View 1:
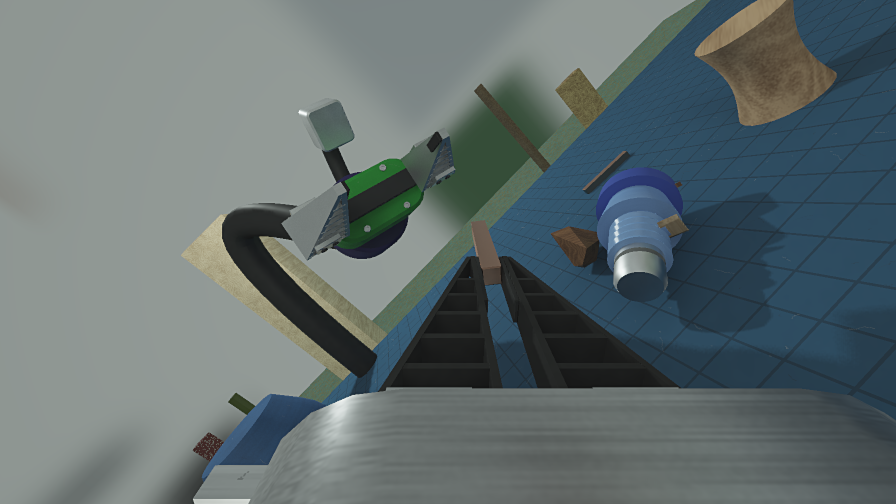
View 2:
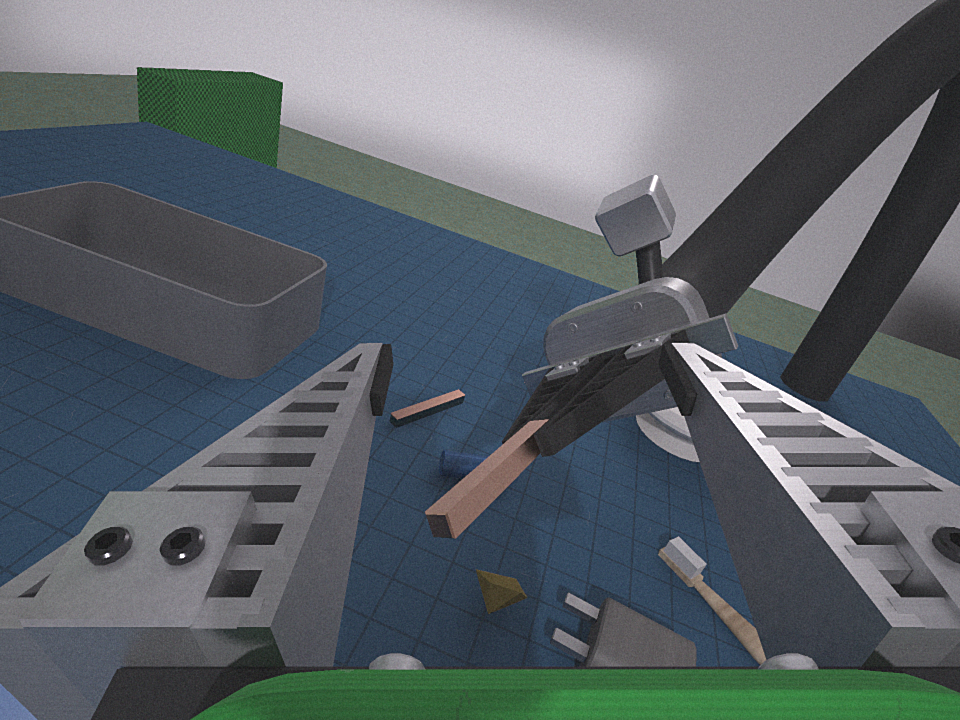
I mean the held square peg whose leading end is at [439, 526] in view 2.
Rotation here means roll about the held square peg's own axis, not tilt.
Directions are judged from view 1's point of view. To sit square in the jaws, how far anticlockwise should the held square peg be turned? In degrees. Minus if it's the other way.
-7
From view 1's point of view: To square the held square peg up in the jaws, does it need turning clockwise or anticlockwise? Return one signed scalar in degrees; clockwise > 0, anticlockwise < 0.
7
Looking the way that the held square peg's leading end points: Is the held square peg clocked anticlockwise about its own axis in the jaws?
yes
